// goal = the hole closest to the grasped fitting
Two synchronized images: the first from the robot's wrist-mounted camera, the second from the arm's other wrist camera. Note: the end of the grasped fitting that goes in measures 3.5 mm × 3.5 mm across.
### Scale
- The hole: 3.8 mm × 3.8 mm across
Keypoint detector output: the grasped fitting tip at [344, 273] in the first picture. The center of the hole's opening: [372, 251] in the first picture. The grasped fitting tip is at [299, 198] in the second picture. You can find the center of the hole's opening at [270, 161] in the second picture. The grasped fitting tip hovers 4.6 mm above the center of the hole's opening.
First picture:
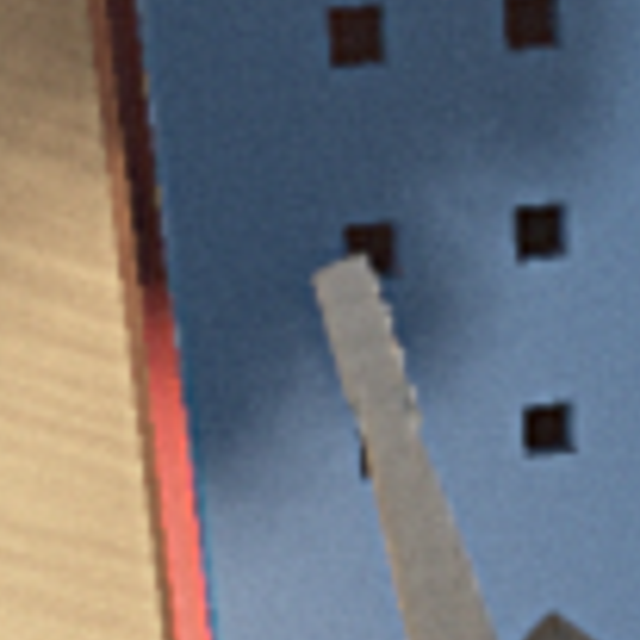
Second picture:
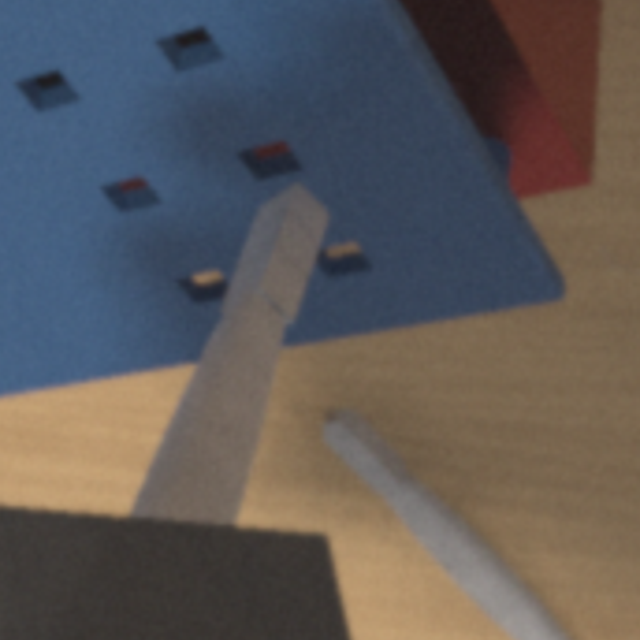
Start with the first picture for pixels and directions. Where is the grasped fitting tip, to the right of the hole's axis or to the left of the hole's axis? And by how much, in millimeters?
2.8 mm left

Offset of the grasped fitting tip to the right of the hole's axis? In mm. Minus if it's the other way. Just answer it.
-2.8

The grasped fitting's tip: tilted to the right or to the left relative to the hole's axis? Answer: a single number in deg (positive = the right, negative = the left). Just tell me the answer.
1.4

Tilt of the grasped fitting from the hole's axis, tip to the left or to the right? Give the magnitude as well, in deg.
1.4° right

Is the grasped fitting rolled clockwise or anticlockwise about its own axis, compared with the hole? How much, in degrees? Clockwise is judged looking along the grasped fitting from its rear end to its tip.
Can't tell exactly from this view: somewhere between 3.0° anticlockwise and 30.0° anticlockwise. A closer look or another angle would help.

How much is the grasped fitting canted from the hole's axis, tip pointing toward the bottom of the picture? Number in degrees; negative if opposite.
-21.0

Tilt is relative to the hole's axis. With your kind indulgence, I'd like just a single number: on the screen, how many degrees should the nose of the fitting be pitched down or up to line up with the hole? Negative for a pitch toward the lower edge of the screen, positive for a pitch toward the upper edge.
-21.0°
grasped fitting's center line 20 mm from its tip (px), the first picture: [401, 463]
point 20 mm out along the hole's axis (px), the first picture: [446, 313]
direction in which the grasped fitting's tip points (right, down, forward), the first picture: [-0.17, -0.65, 0.74]
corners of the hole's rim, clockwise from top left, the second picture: [235, 152], [284, 140], [304, 169], [256, 181]
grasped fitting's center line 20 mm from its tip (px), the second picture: [242, 354]
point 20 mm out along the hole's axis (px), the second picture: [240, 379]
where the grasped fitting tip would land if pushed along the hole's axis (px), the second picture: [305, 149]
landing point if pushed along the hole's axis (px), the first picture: [330, 260]

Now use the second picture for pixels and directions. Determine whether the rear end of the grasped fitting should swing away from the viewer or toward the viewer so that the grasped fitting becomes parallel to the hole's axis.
away

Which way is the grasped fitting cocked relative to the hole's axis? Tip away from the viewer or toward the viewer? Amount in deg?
19.9° away
